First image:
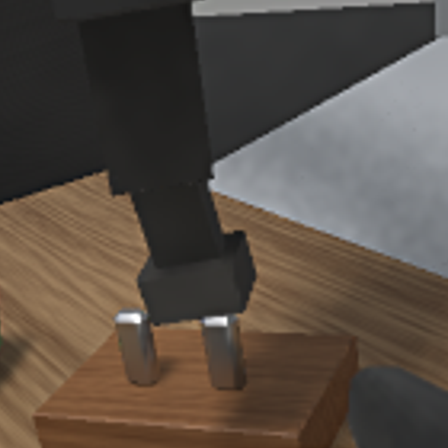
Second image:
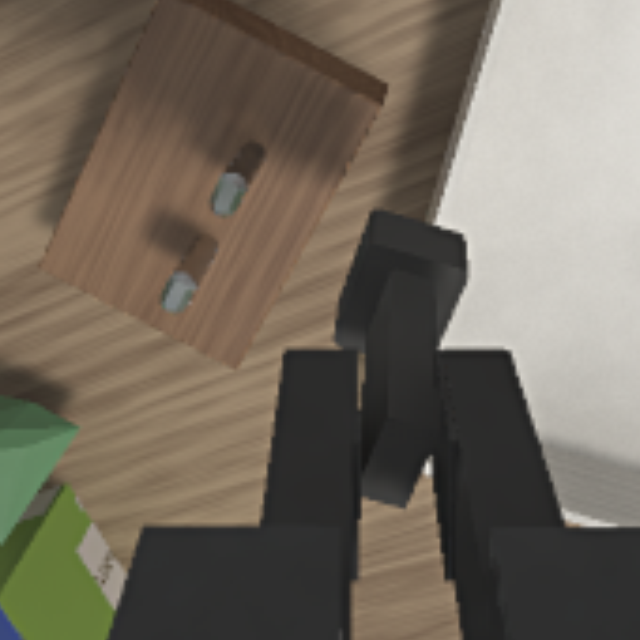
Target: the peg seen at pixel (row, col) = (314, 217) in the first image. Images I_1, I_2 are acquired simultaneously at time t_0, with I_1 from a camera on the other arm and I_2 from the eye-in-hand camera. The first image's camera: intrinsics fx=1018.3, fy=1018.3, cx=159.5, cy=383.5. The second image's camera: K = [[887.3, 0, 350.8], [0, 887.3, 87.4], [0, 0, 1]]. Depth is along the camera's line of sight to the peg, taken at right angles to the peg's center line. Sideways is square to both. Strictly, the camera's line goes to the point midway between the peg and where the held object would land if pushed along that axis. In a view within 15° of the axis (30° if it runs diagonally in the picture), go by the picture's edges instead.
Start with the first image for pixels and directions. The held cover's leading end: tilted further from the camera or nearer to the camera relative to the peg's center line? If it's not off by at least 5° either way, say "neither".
neither

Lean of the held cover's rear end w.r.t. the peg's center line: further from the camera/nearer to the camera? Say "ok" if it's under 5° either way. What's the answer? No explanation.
ok

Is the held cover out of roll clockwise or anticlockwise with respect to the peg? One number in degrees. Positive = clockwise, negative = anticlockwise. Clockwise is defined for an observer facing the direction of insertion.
-10

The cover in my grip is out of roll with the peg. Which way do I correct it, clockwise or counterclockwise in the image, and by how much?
Clockwise, by 10°.

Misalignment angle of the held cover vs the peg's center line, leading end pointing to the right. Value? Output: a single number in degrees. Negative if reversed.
7

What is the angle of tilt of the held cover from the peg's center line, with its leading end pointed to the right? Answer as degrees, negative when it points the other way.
7

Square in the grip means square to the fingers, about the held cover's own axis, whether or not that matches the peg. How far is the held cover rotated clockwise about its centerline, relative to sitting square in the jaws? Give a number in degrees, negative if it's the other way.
17

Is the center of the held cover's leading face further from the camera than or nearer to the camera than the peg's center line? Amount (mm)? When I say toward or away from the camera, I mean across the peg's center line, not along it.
Nearer, 37 mm
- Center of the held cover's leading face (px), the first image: [205, 300]
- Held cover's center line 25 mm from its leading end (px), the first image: [171, 196]
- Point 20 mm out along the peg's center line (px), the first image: [205, 242]
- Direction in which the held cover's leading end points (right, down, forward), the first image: [0.30, 0.81, 0.50]
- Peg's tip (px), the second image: [225, 198]
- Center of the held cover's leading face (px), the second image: [400, 269]
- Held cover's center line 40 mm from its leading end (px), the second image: [396, 443]
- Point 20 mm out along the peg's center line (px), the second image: [197, 241]
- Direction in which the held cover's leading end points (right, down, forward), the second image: [0.06, -0.39, 0.92]
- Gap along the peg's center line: 20 mm
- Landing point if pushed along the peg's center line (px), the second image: [407, 221]
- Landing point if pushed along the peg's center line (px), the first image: [218, 380]
